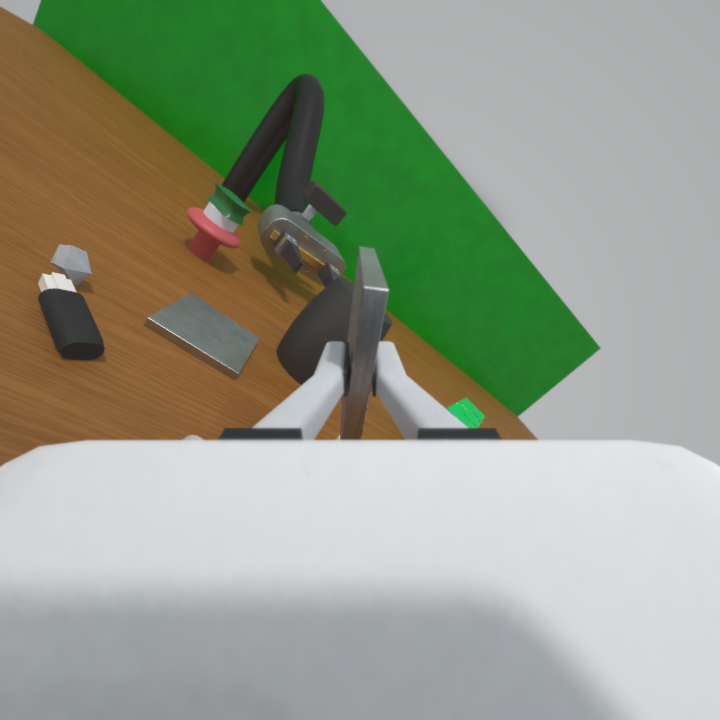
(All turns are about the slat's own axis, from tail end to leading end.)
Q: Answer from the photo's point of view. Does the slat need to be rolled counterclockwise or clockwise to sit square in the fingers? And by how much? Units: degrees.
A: 8° counterclockwise
